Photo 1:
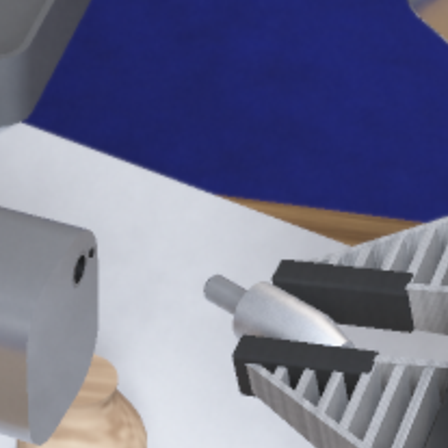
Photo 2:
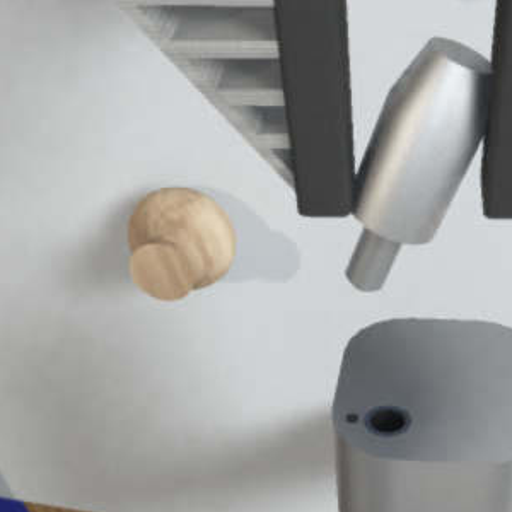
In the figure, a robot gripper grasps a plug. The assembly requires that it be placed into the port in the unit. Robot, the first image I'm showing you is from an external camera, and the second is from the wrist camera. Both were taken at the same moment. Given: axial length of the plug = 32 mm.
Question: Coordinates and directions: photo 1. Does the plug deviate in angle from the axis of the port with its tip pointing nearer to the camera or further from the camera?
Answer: Further

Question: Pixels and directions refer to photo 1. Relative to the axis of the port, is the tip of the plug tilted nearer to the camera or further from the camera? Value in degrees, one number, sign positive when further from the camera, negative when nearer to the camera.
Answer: 17.9

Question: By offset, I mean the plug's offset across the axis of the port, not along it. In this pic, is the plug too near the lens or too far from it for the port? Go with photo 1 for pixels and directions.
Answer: Too far

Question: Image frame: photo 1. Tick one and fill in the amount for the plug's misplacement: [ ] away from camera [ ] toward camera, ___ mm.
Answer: Away from camera, 1.2 mm

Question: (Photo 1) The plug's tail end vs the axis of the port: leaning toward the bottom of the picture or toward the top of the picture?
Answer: Down
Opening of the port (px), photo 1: [79, 269]
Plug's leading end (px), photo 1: [210, 285]
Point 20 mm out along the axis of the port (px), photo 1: [174, 294]
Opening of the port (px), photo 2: [387, 421]
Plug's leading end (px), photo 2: [362, 282]
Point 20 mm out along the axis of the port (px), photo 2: [386, 315]
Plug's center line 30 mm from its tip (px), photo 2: [454, 73]
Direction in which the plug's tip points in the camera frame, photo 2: [-0.37, 0.69, 0.62]
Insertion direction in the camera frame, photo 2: [0.00, 0.78, 0.63]
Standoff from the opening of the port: 26.2 mm
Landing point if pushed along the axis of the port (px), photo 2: [366, 427]
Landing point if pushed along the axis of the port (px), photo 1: [85, 252]
